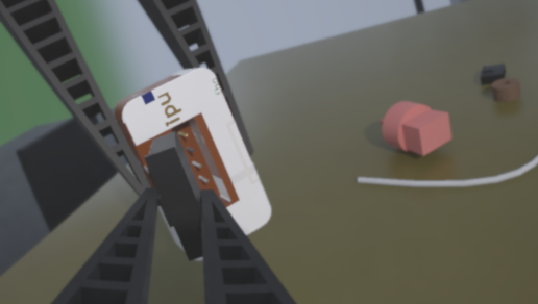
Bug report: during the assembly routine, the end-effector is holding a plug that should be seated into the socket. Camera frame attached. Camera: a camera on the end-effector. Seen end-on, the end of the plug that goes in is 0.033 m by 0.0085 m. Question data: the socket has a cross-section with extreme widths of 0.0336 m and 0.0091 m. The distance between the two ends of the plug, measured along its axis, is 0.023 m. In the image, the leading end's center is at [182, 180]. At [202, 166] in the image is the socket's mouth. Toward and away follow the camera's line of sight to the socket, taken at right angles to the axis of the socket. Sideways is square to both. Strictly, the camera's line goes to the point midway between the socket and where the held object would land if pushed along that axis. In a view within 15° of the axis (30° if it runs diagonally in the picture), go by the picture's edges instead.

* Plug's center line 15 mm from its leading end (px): [182, 196]
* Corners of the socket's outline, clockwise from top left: [170, 129], [194, 116], [231, 201], [209, 214]
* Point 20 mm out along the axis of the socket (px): [225, 178]
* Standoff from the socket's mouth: 2 mm
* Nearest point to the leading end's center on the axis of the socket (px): [204, 168]
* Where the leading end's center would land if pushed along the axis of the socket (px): [180, 178]
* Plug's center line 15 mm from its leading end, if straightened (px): [198, 190]
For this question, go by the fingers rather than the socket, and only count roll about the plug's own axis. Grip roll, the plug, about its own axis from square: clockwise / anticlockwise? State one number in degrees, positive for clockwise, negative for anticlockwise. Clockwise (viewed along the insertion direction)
-23
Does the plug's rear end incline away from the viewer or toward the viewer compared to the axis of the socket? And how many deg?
12 deg toward
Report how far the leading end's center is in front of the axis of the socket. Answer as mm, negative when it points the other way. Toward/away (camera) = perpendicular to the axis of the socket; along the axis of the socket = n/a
5
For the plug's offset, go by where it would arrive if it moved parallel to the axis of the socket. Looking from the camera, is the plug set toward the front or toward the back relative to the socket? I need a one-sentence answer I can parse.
It is set toward the front.
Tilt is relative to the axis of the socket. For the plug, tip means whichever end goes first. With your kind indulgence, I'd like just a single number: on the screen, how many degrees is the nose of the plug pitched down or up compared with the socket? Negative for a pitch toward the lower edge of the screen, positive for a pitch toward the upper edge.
+15°
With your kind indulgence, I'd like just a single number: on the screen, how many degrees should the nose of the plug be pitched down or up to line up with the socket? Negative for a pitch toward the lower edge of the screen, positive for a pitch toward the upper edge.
-15°
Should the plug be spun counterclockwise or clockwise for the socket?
Counterclockwise
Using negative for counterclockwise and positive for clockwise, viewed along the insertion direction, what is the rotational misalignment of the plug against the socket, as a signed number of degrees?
+2°
